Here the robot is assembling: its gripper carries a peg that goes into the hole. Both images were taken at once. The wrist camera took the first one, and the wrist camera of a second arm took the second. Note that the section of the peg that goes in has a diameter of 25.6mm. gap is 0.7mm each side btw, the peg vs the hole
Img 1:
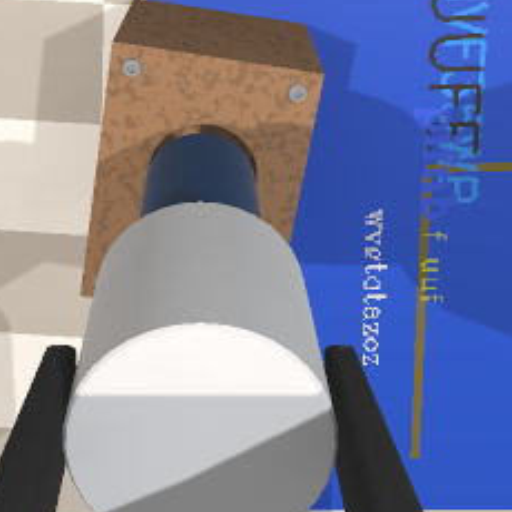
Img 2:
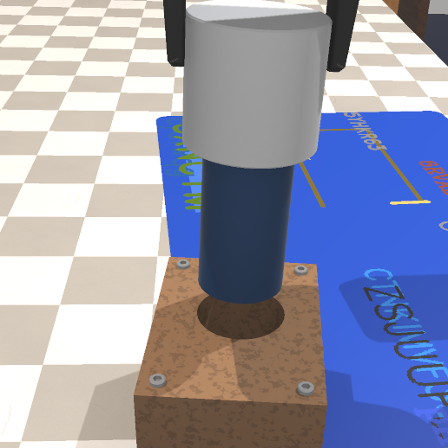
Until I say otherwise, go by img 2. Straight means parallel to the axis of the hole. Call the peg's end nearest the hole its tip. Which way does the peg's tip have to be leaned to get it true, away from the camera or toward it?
Away

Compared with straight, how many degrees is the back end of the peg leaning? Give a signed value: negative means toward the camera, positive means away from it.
+2°

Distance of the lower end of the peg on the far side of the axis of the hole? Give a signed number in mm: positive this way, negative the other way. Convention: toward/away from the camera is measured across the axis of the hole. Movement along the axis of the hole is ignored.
2.5

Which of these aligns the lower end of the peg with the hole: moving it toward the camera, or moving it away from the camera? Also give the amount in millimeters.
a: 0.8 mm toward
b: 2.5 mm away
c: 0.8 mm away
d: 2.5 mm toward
d
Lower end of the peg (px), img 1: (200, 184)
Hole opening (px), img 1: (202, 174)
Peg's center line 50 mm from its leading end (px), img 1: (200, 314)
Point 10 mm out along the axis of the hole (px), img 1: (201, 194)
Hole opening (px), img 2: (240, 312)
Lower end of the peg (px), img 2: (240, 280)
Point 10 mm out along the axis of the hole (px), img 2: (241, 285)
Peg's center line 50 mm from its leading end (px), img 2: (251, 123)
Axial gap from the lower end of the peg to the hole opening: 10.2 mm
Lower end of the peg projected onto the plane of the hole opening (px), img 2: (239, 307)
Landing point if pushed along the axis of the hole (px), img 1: (201, 165)

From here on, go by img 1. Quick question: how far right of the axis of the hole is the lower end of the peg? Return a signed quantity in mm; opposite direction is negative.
-0.4

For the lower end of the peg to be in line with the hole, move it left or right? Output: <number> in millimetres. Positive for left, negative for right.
-0.4
